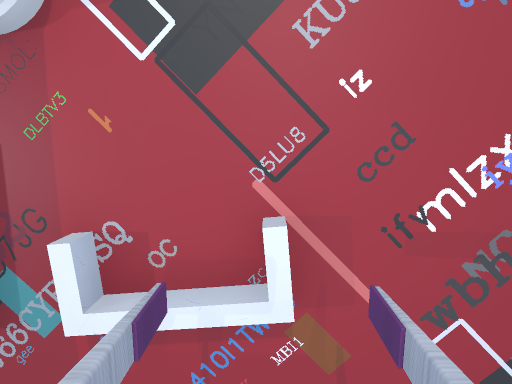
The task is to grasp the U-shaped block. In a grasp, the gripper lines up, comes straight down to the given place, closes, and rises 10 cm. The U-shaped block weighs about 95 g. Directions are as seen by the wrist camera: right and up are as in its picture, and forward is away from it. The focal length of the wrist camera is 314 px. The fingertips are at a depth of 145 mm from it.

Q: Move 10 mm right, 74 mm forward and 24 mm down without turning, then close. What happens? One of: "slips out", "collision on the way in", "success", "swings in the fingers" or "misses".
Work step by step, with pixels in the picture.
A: Open fingertips: (211, 296) and (344, 298)
Their height above the table: 12 mm
Way in: a finger hits the U-shaped block at (205, 316).
Answer: collision on the way in
